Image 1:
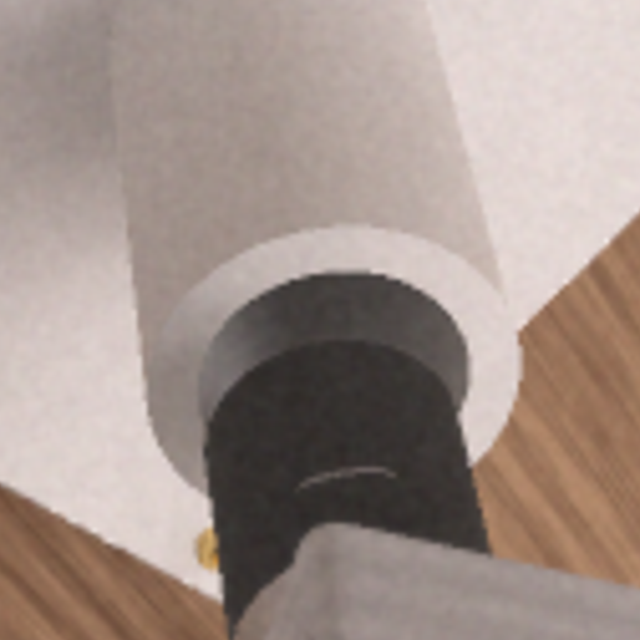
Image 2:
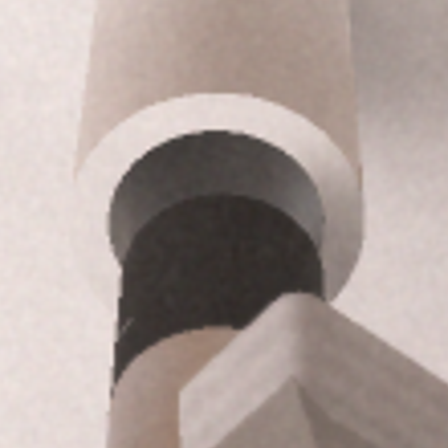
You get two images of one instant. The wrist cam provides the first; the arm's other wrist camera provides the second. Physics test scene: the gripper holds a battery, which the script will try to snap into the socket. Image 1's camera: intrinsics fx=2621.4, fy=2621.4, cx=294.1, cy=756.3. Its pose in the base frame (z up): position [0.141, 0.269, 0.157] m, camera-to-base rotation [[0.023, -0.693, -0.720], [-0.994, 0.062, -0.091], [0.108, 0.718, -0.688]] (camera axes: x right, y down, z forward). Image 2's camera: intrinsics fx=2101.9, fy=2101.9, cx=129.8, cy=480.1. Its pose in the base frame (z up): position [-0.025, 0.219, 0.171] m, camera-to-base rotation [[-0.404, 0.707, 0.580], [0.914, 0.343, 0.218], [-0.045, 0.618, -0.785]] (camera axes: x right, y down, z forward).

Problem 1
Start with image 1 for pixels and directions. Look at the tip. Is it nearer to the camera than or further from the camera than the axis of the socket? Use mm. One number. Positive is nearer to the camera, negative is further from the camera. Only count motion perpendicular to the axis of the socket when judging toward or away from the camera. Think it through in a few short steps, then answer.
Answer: Image 1: tip at (331, 439), socket at (334, 385)
Image 2: tip at (222, 278), socket at (216, 226)
Let g be the gap along the axis, d the offset away from image 1's camera, and s the offset to the right in image 1
s ≈ -0.7 mm
In image 1 it looks 2.9 mm out along the axis: 0.63 g + 0.78 d = 2.9
In image 2 it looks 3.6 mm out along the axis: 0.52 g - 0.83 d - 0.2 s = 3.6
Solving: g = 5.5 mm, d = -0.7 mm
Final answer: 0.7

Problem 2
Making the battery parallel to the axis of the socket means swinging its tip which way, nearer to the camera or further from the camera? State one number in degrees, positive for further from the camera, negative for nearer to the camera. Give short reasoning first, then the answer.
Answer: Tip at (331, 439)
10 mm back along its center line: (353, 559)
If it were straight, that would be at (353, 559)
The difference has a component of 0.0 px nearer to the camera
At about 13.99 px/mm, that's 0.0 / 13.99 = 0.0 mm
Its rear end leans asin(0.0 / 10) = 0° that way
Final answer: 0

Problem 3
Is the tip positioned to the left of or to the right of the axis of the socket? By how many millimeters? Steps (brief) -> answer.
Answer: Tip at (331, 439), socket at (334, 385)
Gap along the axis ≈ 5.6 mm
Pushed straight in, it lands at (320, 377)
Its miss has a component of 12.4 px to the left
Scale that way ≈ 17.55 px/mm
Offset = 12.4 / 17.55 = 0.7 mm
Final answer: 0.7 mm left
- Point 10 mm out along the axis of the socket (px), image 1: (355, 498)
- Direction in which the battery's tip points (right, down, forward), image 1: [-0.11, -0.72, 0.69]
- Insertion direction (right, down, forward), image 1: [-0.11, -0.72, 0.69]
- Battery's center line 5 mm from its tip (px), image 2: (221, 318)
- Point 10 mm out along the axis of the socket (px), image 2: (214, 302)
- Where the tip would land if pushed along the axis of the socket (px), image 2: (222, 237)
